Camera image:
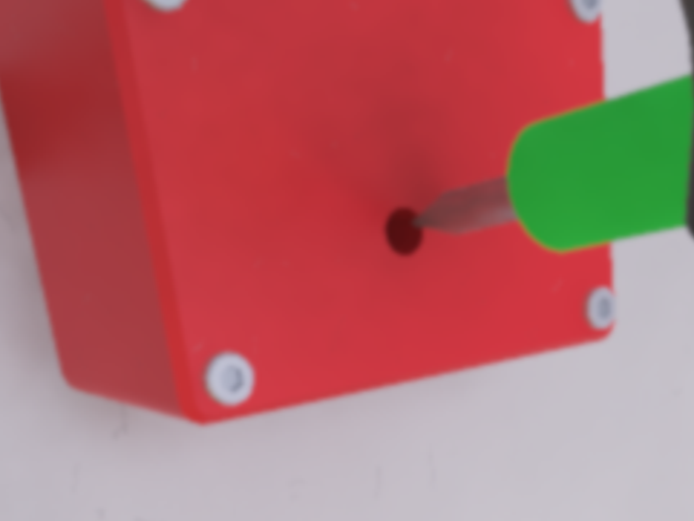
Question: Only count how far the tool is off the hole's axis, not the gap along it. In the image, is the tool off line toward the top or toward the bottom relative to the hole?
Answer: Toward the top
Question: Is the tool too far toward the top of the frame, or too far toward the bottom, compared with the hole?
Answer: Too far toward the top
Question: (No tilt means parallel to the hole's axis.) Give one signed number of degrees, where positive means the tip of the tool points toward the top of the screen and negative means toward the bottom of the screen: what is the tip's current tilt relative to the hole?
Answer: -10
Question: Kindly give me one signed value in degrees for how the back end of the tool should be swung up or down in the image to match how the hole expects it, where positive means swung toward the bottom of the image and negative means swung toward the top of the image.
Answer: +10°
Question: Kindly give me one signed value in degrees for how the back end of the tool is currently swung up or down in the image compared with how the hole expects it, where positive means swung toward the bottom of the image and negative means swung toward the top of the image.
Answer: -10°
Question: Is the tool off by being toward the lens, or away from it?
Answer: Away from the lens, 0.7 mm.
